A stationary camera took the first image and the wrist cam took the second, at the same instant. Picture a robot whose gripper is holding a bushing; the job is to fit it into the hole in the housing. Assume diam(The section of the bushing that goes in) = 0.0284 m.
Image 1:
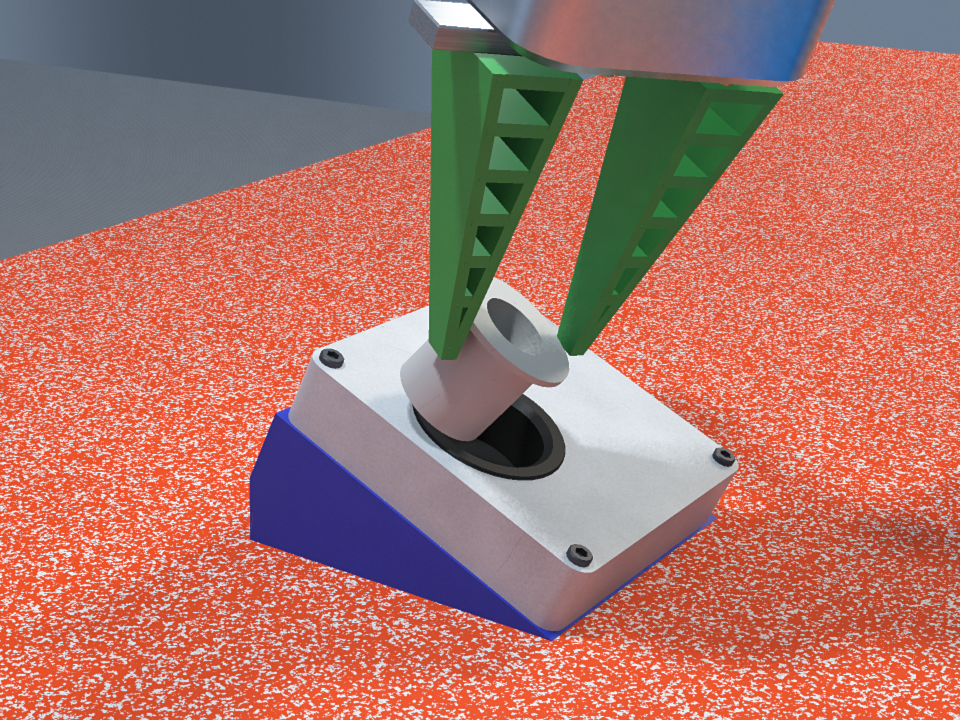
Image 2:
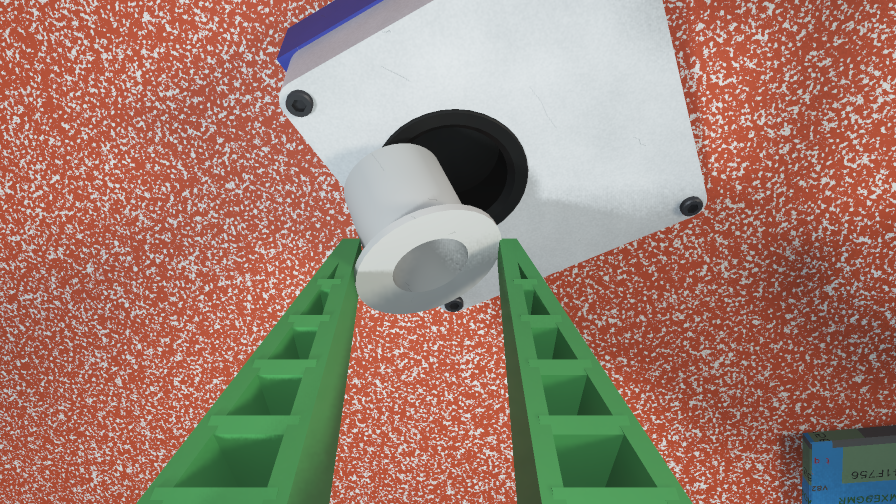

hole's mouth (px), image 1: (490, 422)
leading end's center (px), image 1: (440, 400)
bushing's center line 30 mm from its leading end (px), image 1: (512, 329)
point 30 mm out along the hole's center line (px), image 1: (532, 337)
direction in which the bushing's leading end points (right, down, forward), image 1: [-0.65, 0.64, 0.42]
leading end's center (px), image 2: (393, 184)
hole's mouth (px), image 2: (451, 182)
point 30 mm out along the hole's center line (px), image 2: (461, 249)
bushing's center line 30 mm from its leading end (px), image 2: (429, 263)
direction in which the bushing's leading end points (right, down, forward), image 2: [-0.36, -0.73, 0.59]
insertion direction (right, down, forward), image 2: [-0.08, -0.66, 0.74]
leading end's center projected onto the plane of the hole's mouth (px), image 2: (393, 175)
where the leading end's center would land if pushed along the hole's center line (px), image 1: (434, 413)

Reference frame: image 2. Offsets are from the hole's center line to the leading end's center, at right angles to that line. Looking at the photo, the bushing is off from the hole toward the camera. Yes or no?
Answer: Yes

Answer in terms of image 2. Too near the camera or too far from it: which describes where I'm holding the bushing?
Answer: Too near the camera.

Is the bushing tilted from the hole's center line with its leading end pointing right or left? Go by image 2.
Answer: left

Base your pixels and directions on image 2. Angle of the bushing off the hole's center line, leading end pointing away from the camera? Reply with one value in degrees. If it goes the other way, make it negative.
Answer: -10

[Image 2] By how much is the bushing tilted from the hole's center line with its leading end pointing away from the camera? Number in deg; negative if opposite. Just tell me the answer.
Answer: -10

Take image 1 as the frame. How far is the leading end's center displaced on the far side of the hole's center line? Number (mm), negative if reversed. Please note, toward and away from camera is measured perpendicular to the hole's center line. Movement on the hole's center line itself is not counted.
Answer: -8.2

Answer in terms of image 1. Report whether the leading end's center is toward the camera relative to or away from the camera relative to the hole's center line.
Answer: toward
